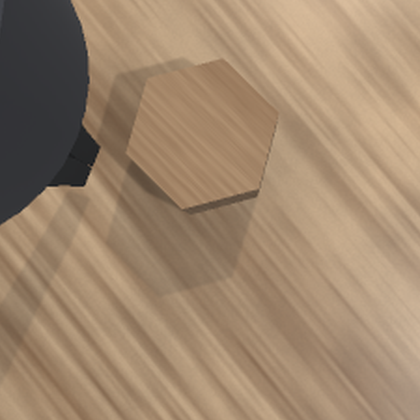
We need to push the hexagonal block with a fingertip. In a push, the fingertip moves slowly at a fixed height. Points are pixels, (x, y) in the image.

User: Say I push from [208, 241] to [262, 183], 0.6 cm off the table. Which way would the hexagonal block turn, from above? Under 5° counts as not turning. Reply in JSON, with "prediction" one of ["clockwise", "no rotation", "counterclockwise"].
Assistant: {"prediction": "counterclockwise"}
